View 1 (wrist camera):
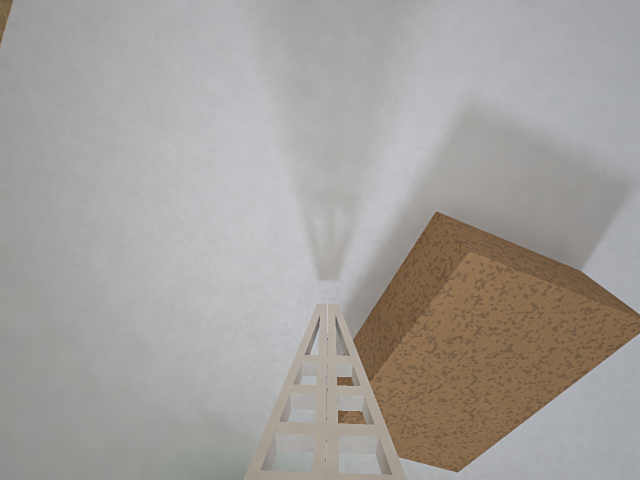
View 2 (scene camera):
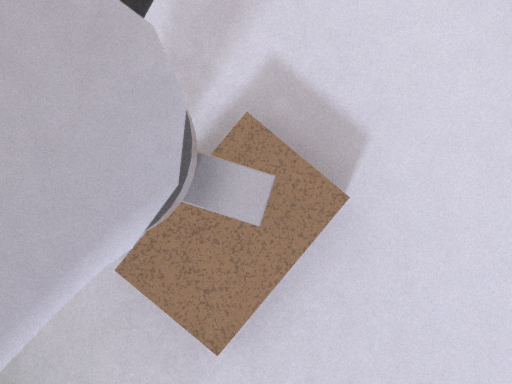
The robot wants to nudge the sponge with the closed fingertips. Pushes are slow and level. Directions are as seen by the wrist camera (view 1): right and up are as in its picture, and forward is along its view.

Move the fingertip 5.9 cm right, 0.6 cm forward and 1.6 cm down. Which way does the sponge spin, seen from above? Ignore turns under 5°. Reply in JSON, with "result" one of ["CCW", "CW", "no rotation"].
{"result": "CW"}

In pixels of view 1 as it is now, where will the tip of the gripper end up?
[461, 340]

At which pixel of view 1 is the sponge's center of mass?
[448, 358]

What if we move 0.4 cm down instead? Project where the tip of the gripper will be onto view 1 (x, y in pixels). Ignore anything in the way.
[327, 318]

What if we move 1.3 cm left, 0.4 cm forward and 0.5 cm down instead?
[297, 317]
